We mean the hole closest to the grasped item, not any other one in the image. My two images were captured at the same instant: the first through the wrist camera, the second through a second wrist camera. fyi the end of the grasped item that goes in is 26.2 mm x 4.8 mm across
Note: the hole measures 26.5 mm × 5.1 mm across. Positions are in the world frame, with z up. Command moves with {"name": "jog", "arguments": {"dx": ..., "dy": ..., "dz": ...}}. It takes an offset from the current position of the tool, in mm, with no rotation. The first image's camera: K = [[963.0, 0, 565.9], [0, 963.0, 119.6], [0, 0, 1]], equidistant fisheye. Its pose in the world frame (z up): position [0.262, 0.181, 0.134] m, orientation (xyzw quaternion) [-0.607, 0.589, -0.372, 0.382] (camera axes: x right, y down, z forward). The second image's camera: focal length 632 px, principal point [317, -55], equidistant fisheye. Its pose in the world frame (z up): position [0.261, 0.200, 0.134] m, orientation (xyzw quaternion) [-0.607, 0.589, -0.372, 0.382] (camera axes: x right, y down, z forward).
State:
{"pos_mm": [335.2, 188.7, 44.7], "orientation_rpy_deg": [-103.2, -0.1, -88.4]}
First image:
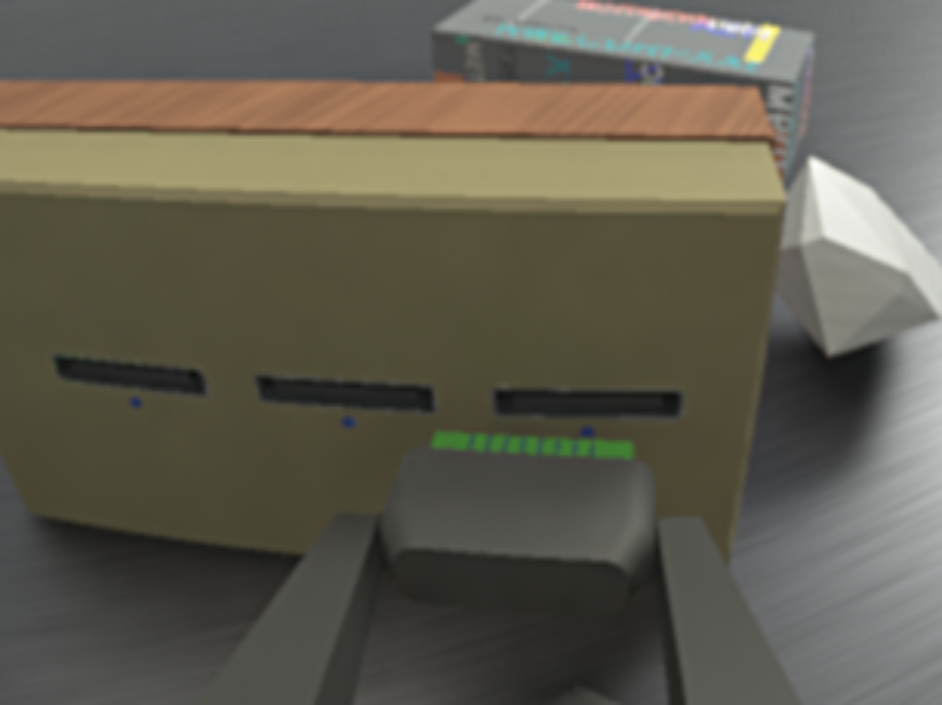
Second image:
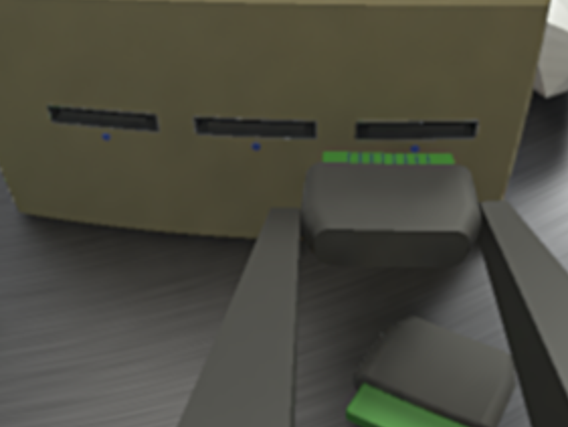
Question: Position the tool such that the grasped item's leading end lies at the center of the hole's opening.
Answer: {"name": "jog", "arguments": {"dx": 10.3, "dy": -7.1, "dz": -0.5}}
